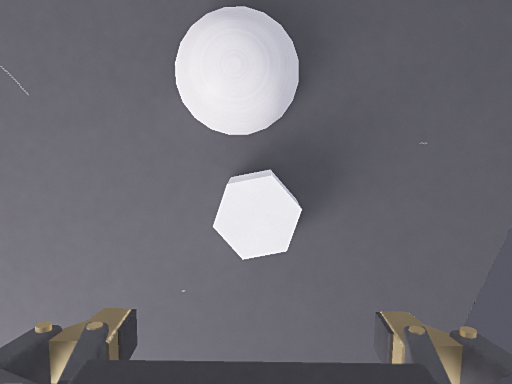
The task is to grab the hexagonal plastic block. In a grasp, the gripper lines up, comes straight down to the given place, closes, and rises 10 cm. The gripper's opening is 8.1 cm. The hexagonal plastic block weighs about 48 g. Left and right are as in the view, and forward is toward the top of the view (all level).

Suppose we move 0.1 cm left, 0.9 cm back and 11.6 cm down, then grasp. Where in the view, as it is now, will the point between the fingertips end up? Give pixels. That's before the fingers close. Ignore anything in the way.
(254, 255)

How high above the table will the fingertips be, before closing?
1.1 cm

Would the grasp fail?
Yes
